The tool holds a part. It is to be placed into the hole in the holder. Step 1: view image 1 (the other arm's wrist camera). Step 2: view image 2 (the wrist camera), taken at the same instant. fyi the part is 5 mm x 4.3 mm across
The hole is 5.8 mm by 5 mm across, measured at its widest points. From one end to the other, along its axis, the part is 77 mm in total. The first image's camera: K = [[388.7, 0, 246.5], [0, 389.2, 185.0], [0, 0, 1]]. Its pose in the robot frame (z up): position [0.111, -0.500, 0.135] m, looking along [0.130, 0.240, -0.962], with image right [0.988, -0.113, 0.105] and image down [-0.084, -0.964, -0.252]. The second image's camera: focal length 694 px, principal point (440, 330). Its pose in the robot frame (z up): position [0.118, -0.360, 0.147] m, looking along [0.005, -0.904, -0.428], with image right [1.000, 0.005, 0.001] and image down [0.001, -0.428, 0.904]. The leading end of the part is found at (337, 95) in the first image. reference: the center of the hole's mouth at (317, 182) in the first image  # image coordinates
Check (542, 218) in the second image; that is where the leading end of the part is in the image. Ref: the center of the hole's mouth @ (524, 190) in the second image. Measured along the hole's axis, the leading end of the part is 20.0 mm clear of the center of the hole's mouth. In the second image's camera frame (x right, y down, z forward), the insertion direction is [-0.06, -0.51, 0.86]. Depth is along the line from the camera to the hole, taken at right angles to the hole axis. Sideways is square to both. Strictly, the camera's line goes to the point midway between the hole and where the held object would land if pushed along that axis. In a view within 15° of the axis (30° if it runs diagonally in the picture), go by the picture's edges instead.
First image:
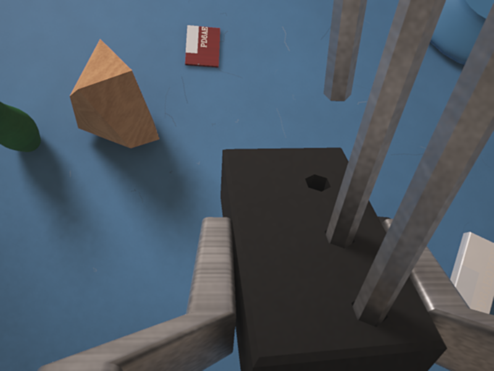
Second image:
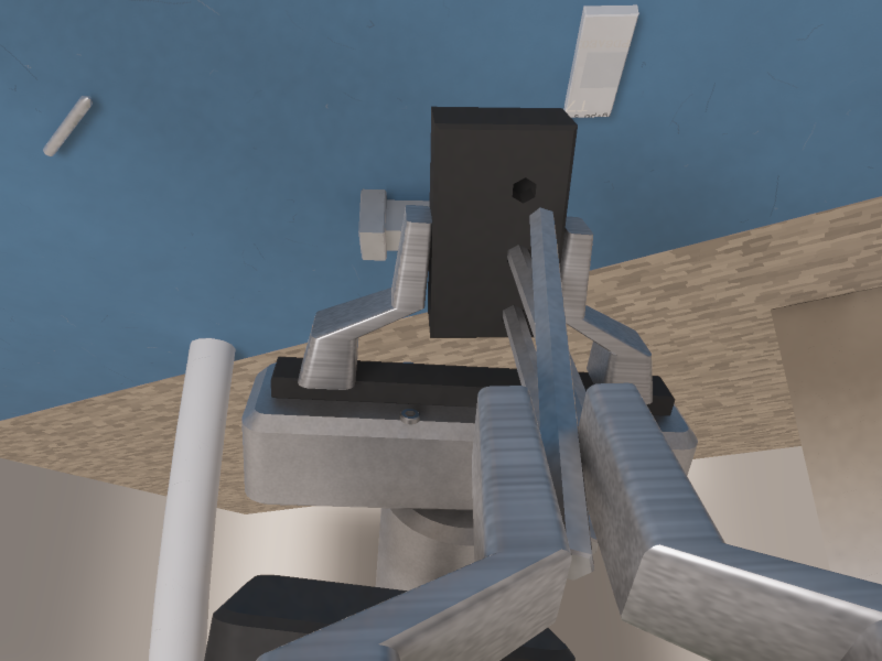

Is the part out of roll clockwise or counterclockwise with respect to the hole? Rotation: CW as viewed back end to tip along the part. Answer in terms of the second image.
counterclockwise
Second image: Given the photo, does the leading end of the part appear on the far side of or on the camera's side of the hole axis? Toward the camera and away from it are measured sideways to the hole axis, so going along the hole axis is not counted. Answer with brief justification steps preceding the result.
The second image: tip at (542, 218), hole at (524, 190)
The first image: tip at (337, 95), hole at (317, 182)
Let g be the gap along the axis, d the offset away from the second image's camera, and s the offset to the right in the second image
s ≈ 0.7 mm
In the second image it looks 6.2 mm out along the axis: 0.37 g + 0.93 d - 0.01 s = 6.2
In the first image it looks 16.5 mm out along the axis: 0.78 g - 0.37 d + 0.51 s = 16.5
Solving: g = 20.1 mm, d = -1.3 mm
So: camera's side
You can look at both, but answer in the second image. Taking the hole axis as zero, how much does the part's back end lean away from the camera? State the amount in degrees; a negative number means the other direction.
0
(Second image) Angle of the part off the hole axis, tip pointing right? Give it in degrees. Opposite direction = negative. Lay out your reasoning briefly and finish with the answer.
Tip at (542, 218)
50 mm back along its center line: (556, 390)
If it were straight, that would be at (615, 365)
The difference has a component of 64.0 px left
At about 7.92 px/mm, that's 64.0 / 7.92 = 8.1 mm
Its back end leans asin(8.1 / 50) = 9° that way, so its tip points right
So: +9
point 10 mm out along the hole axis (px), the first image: (327, 144)
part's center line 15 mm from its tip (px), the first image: (348, 13)
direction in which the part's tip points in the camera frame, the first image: [0.05, 0.68, 0.73]
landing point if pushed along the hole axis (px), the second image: (524, 184)
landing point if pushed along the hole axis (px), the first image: (315, 178)
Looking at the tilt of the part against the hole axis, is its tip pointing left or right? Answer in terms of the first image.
right
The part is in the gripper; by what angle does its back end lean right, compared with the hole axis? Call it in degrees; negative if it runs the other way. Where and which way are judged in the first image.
-5
